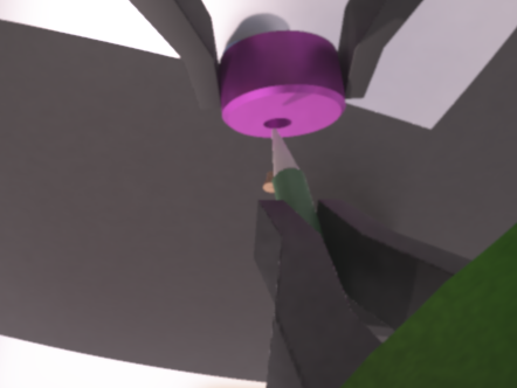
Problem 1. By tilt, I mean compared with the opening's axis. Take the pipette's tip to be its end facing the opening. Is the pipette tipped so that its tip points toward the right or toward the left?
Its tip points toward the left.
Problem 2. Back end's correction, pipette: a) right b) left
b
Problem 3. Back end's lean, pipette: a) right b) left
a
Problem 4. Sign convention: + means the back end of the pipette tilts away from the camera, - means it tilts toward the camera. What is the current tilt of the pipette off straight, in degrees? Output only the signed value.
-23
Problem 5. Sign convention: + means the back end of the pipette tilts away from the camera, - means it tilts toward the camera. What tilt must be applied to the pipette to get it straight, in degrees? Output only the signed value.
+23
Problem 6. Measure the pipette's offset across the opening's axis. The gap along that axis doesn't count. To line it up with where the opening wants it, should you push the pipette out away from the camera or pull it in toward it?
Push out
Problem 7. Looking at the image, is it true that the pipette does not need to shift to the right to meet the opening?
No
